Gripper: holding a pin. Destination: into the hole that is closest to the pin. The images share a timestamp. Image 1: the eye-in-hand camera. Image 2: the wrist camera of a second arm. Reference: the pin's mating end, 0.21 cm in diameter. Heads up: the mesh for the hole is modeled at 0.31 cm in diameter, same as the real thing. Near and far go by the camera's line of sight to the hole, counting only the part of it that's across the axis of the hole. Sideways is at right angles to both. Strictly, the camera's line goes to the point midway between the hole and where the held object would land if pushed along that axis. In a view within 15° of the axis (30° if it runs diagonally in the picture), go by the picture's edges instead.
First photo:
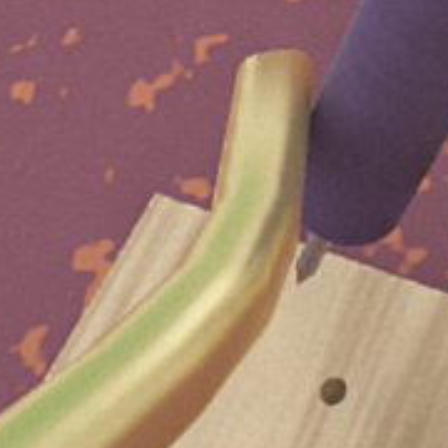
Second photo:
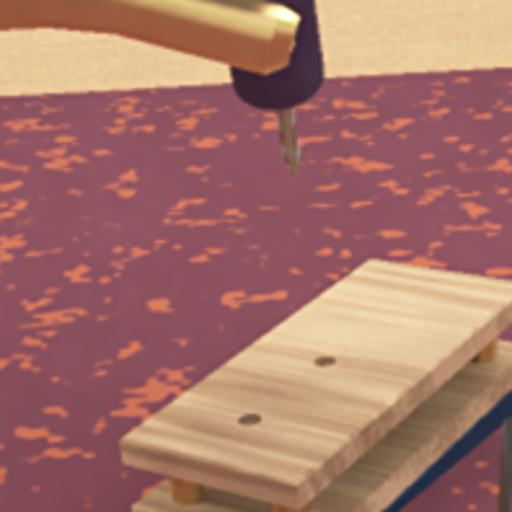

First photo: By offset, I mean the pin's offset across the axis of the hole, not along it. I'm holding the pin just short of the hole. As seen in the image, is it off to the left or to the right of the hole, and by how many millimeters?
To the right, 1.7 mm

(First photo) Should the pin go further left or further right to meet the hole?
left

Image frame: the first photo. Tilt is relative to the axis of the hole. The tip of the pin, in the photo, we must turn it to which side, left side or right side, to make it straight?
right

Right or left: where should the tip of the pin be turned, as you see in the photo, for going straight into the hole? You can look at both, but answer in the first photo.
right

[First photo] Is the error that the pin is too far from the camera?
No

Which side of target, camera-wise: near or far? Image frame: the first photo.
Near.
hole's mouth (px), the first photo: [333, 391]
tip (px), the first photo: [297, 283]
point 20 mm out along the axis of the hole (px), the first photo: [290, 309]
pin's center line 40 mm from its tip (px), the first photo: [433, 14]
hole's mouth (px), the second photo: [324, 361]
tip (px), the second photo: [295, 175]
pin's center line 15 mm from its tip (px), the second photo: [279, 84]
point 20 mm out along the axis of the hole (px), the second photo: [309, 219]
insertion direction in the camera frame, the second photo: [0.10, 0.86, 0.50]
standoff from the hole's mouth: 0.0268 m
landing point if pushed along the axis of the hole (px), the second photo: [316, 369]
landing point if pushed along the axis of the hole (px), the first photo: [354, 396]
